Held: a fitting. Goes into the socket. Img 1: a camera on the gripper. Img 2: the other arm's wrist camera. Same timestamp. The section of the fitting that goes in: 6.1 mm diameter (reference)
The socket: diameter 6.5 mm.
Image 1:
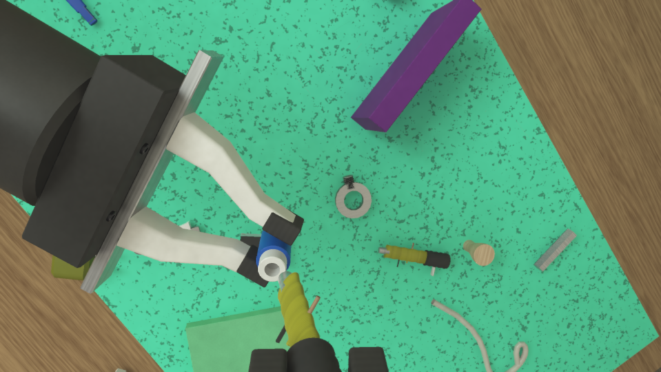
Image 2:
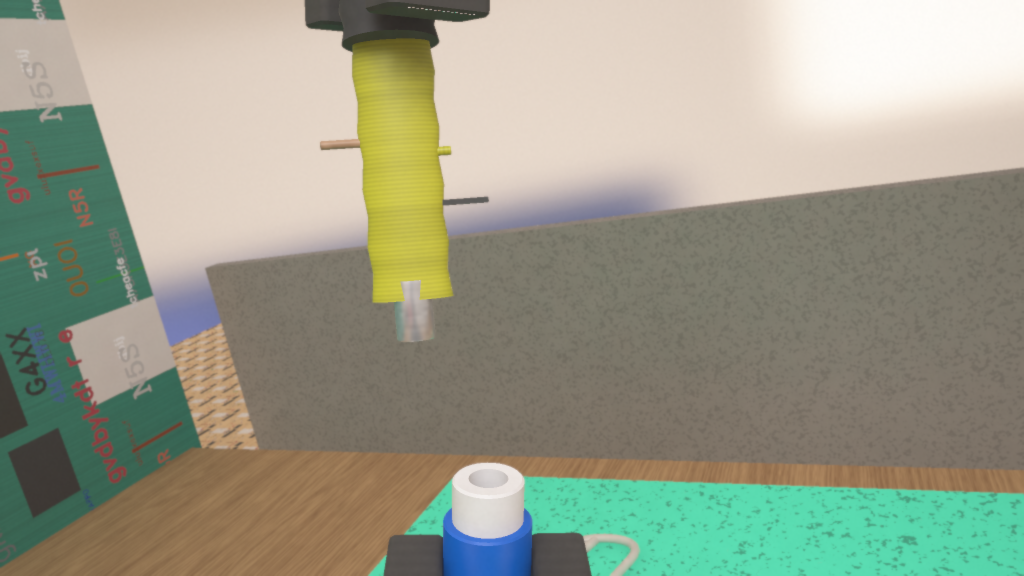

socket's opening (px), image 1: (272, 269)
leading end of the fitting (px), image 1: (286, 278)
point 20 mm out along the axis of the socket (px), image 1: (268, 295)
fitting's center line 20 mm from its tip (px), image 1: (294, 308)
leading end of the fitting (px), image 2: (416, 338)
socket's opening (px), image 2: (488, 478)
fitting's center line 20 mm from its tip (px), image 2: (405, 211)
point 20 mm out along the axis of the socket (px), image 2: (490, 362)
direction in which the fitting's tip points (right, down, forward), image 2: [0.08, 0.99, 0.07]
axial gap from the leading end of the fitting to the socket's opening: 23.5 mm
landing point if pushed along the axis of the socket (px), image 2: (418, 475)
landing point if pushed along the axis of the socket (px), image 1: (288, 249)
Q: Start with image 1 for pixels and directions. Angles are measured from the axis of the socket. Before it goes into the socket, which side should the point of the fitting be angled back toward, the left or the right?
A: It should be angled back toward the right.
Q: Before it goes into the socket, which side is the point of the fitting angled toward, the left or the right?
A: It's angled toward the left.
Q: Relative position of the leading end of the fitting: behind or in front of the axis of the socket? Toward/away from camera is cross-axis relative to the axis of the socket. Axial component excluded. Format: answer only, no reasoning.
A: in front
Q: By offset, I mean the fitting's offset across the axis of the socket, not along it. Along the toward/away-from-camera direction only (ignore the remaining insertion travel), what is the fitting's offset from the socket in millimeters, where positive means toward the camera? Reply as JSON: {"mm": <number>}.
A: {"mm": 10.1}
